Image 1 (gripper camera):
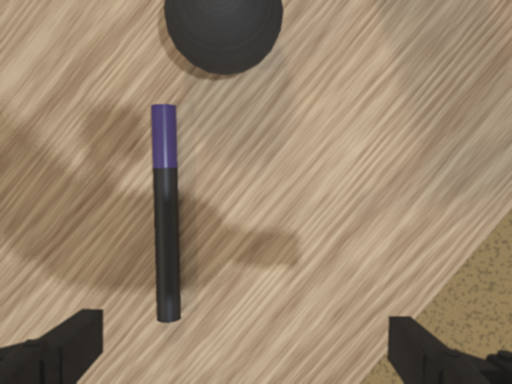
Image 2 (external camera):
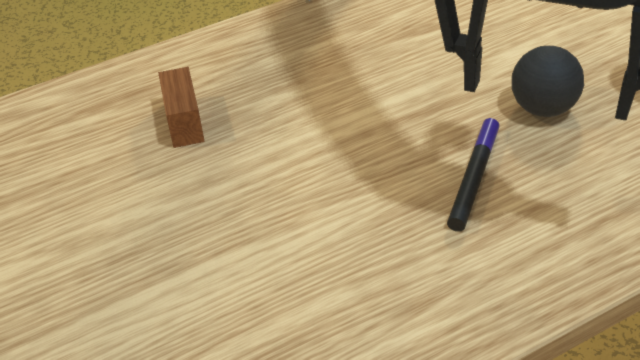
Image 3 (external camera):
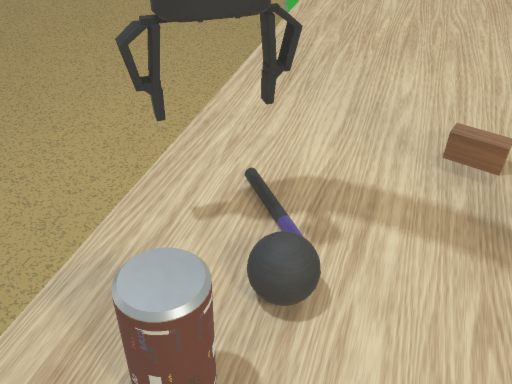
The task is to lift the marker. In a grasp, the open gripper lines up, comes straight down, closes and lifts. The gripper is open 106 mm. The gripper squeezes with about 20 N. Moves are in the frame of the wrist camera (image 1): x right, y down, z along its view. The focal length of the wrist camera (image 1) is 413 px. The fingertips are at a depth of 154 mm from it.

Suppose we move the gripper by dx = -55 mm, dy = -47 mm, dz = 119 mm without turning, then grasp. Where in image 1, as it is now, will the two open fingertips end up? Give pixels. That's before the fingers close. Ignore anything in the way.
(86, 199) and (246, 202)

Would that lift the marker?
Yes
